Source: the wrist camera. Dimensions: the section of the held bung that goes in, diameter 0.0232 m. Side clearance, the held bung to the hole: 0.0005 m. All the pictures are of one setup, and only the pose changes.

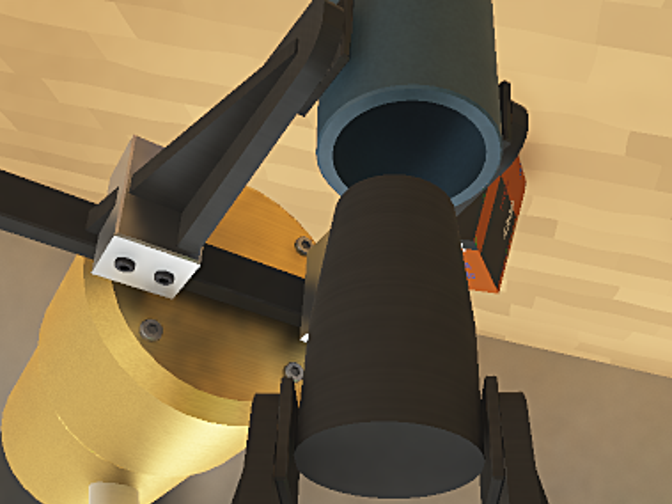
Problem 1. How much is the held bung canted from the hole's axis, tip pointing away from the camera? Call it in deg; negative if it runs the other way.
+2
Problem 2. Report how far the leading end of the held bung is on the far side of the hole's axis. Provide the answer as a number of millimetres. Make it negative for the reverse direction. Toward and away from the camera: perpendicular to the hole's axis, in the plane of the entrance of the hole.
-1.4
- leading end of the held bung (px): (394, 217)
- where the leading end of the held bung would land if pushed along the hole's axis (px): (394, 152)

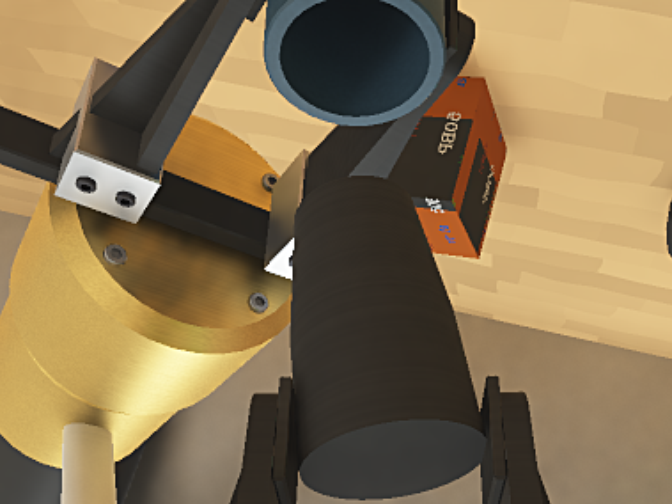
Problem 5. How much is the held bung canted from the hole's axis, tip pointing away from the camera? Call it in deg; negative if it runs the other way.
+2
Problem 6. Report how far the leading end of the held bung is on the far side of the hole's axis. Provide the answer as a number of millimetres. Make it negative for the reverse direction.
+2.6
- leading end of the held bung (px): (354, 218)
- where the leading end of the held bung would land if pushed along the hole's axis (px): (356, 74)
